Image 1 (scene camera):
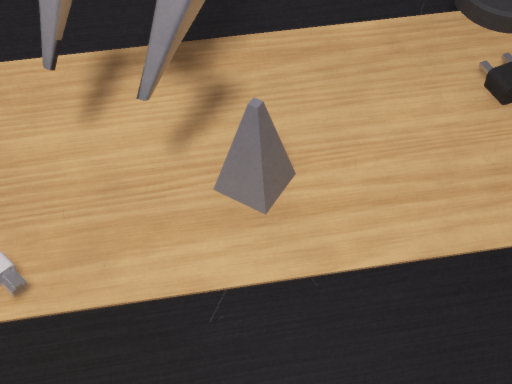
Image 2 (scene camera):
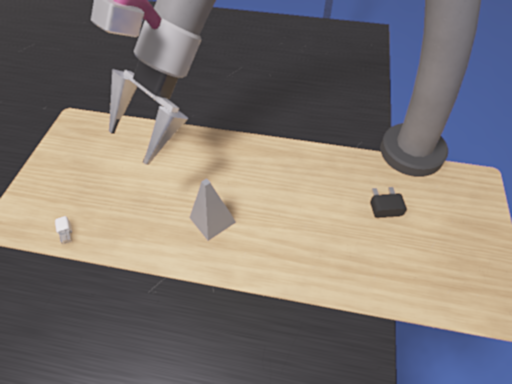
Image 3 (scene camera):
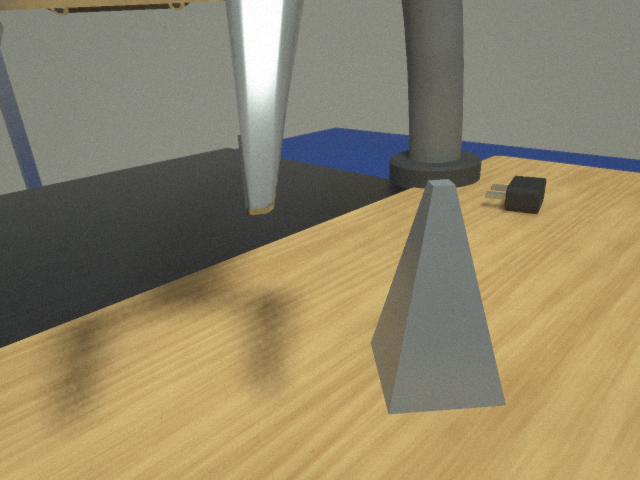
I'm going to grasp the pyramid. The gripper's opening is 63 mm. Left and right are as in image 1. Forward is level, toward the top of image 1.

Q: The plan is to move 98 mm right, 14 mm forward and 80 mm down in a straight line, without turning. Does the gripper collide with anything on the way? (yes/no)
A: yes
